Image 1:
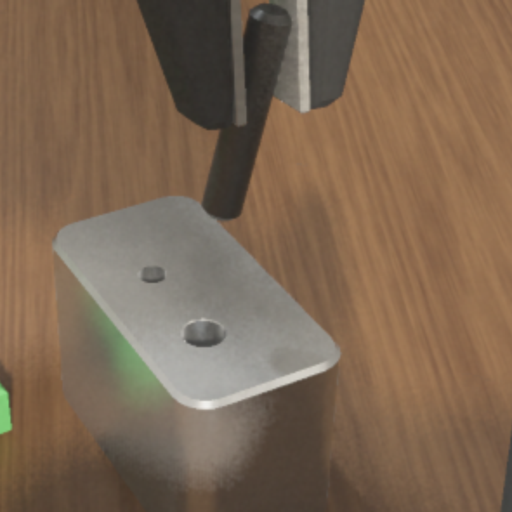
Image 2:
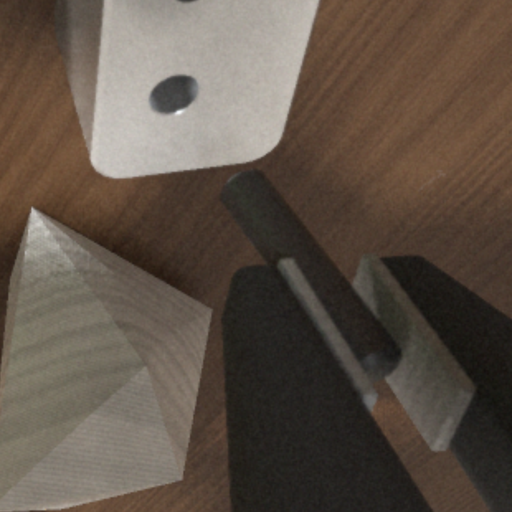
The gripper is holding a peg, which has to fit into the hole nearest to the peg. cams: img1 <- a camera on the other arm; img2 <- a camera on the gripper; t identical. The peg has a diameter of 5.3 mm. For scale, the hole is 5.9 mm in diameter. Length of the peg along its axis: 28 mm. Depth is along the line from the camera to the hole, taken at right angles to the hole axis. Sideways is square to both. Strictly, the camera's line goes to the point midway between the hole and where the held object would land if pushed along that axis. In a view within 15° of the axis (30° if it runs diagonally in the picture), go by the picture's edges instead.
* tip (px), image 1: [220, 213]
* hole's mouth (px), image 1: [203, 332]
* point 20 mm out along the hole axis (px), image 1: [204, 207]
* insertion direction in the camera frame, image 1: [0.00, 0.75, 0.66]
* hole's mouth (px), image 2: [174, 95]
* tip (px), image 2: [239, 182]
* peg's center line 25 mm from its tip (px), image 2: [365, 351]
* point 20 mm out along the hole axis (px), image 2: [217, 208]
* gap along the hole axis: 17.5 mm
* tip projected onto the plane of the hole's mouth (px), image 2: [199, 84]
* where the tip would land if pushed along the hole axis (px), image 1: [218, 322]
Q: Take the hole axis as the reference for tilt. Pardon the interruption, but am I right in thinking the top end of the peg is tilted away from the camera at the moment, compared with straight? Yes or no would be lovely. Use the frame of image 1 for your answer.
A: Yes
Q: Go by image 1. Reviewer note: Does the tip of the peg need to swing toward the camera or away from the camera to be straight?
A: The tip needs to swing 4.9° away from the camera.
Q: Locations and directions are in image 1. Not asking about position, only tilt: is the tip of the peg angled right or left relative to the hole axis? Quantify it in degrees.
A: left, 12.0°
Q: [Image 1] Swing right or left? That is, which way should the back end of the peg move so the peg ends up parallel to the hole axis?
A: left
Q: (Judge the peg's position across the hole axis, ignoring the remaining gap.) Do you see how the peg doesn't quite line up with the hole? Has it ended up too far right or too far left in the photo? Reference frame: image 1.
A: It's ended up too far right.
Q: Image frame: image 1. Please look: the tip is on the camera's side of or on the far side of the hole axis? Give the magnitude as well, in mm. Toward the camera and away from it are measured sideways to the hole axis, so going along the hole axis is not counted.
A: far side, 2.4 mm
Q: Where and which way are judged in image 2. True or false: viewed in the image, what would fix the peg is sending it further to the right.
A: False
